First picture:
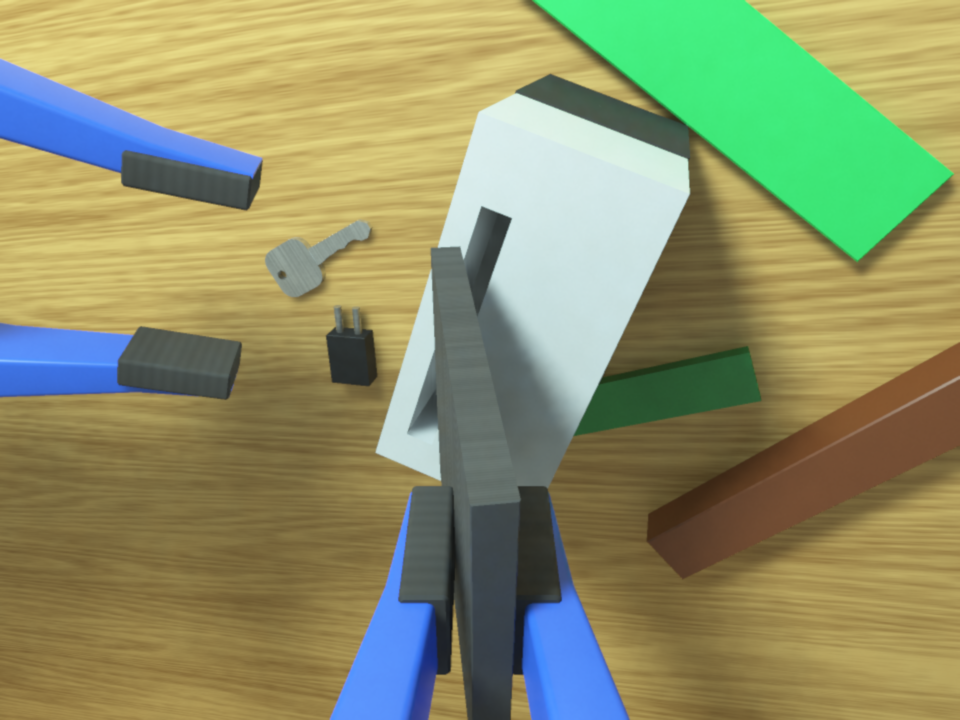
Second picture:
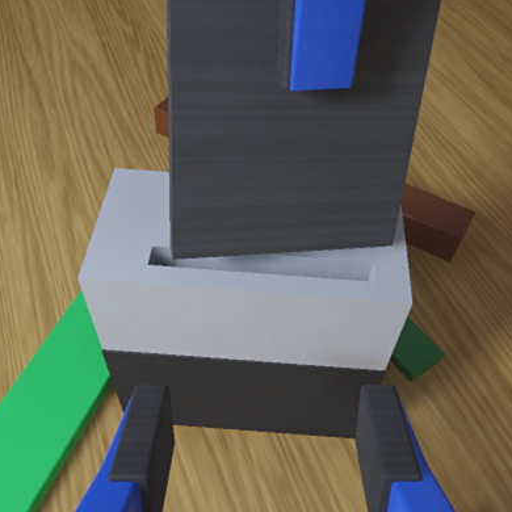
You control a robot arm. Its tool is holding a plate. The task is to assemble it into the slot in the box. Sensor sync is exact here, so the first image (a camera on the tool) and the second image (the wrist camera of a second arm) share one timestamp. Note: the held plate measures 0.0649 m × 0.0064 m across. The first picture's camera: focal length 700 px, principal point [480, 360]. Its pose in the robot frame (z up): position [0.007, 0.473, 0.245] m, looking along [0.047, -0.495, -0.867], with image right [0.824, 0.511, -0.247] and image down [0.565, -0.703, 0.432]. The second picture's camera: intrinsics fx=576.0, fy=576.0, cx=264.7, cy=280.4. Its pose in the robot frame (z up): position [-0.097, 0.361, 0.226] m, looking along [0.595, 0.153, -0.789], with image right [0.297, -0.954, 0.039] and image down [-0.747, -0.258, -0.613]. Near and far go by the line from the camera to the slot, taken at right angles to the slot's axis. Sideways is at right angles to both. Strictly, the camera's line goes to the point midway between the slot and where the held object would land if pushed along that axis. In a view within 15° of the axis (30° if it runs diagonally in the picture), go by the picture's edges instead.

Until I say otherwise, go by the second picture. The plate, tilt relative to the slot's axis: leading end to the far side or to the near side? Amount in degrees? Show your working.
If it were straight, the plate would be seen about 41° from end-on
It's seen about 64° from end-on
Its rear end leans 64 - 41 = 23° to the far side, so its leading end points to the near side
Answer: 23° to the near side
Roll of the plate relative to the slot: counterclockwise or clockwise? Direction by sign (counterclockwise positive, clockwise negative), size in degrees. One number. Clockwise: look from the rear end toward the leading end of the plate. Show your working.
Across its leading end, its midline runs from [171, 254] to [387, 241]
Matched to the slot, that would run from [172, 238] to [398, 256]
So it's rolled about 18° counterclockwise
Answer: +18
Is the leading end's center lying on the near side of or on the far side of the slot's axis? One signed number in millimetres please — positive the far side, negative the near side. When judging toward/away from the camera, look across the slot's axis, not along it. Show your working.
The second picture: leading end at [285, 247], slot at [262, 263]
The first picture: leading end at [449, 370], slot at [454, 336]
Let g be the gap along the axis, d the offset away from the second picture's camera, and s the offset to the right in the second picture
s ≈ 6.3 mm
In the second picture it looks 4.9 mm out along the axis: 0.64 g + 0.77 d - 0.02 s = 4.9
In the first picture it looks 3.6 mm across the axis (right is positive): 0.97 d + 0.24 s = 3.6
Solving: g = 5.3 mm, d = 2.2 mm
Answer: +2.2
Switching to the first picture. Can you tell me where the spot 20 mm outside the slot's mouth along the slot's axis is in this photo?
[428, 373]
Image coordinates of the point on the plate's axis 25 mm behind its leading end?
[459, 437]
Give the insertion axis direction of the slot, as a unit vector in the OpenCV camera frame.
[0.25, -0.43, 0.87]
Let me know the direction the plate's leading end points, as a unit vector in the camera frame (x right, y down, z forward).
[-0.12, -0.55, 0.82]
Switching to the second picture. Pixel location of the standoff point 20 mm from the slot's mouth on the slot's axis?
[264, 215]
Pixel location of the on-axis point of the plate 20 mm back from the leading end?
[291, 181]
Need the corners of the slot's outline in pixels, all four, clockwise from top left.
[152, 245], [374, 262], [375, 281], [147, 265]
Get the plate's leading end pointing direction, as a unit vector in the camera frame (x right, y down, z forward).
[-0.07, 0.87, 0.49]
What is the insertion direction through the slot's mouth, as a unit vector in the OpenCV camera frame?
[-0.04, 0.61, 0.79]
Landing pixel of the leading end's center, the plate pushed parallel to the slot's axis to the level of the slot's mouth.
[284, 259]
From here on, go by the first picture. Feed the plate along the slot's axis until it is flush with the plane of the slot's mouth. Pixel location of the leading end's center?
[455, 361]
